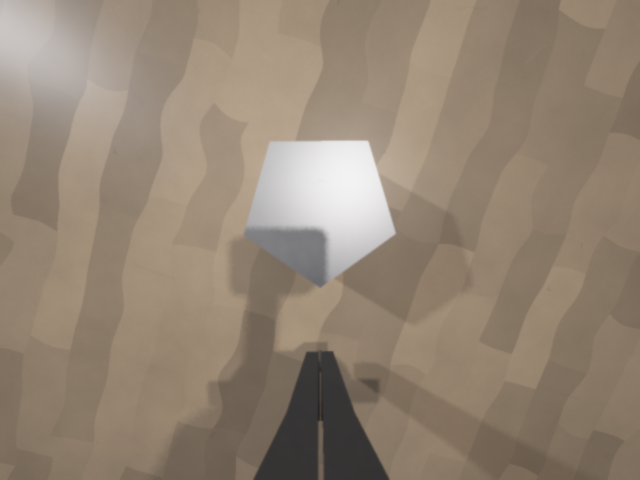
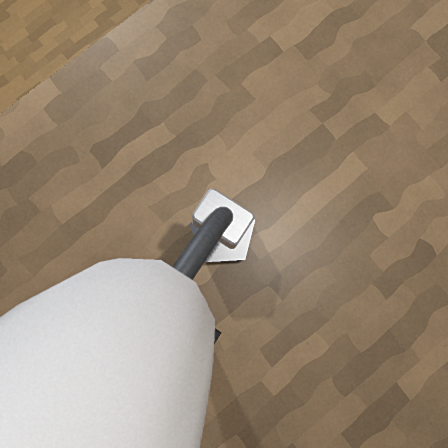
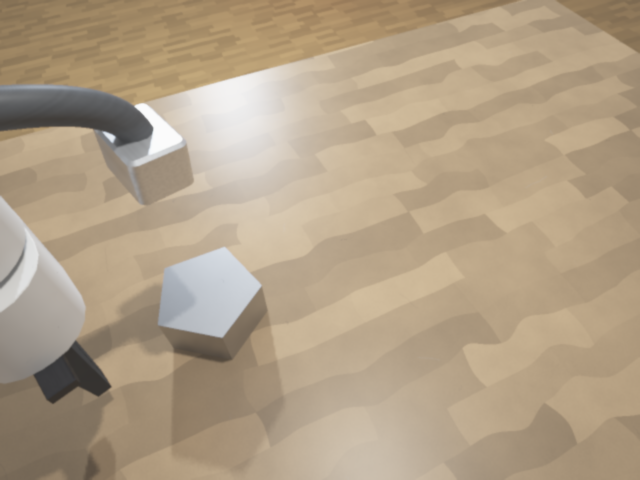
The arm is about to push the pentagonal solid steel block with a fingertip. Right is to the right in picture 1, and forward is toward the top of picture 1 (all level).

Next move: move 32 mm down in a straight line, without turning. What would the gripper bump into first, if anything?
The table
